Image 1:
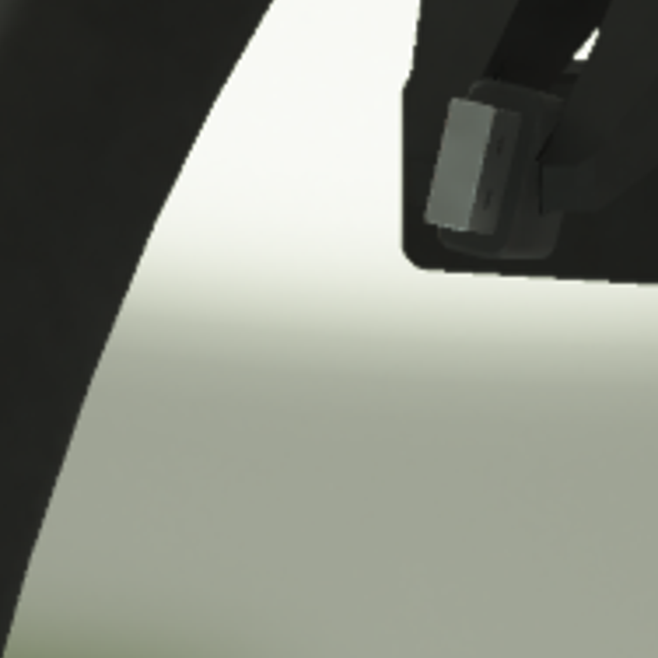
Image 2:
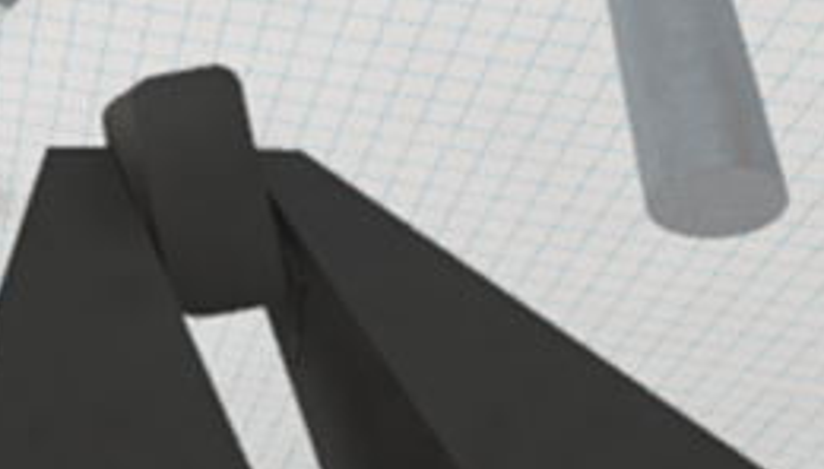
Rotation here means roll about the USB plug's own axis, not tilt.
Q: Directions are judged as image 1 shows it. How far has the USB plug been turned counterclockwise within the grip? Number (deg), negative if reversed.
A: -11
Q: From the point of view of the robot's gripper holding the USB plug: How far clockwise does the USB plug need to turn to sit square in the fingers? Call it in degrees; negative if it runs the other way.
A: 11
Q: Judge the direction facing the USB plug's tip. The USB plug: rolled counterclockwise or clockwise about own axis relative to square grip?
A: Clockwise
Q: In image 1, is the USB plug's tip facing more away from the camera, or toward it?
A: Toward
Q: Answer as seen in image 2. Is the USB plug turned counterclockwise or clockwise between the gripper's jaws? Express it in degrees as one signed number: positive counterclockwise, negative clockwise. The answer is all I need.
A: 11
